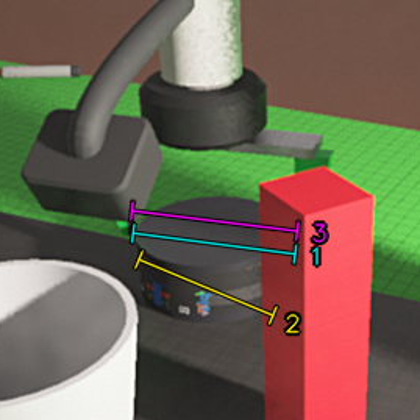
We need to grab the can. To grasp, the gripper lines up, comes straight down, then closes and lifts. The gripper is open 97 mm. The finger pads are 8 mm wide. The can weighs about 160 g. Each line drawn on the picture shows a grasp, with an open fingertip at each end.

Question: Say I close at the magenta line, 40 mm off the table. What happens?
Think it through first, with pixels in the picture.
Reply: Open fingertips: (131, 210) and (297, 231)
Way in: clear.
Between the pads: nothing. They close 5 mm short of it.
Answer: The fingers miss it, and close on air.
